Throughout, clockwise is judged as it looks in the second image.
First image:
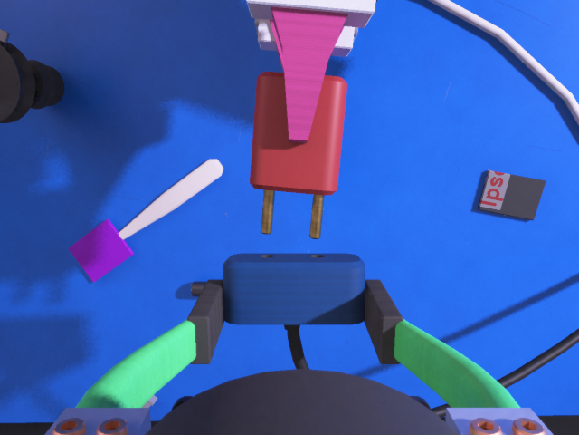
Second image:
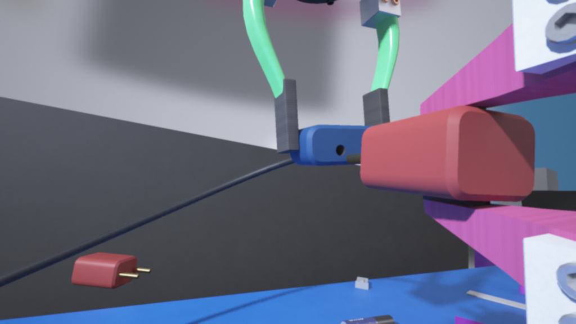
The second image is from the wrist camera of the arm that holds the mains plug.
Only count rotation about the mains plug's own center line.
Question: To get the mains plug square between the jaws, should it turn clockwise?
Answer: no

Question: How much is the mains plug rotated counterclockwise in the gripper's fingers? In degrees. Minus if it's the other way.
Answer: -6
